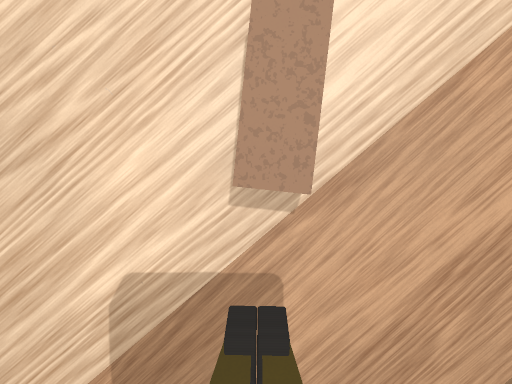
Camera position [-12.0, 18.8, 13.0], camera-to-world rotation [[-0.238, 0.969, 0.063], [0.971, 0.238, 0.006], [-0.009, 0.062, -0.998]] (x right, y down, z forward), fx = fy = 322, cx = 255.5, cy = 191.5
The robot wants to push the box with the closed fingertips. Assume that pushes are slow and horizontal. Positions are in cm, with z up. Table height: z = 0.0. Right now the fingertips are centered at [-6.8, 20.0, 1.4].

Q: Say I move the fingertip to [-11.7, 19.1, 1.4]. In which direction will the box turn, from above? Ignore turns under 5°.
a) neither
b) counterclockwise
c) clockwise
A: a

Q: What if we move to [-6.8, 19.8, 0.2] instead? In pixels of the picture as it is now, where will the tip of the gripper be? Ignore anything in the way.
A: [252, 300]

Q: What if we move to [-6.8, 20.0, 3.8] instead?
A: [256, 350]

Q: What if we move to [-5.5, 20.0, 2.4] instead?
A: [248, 363]
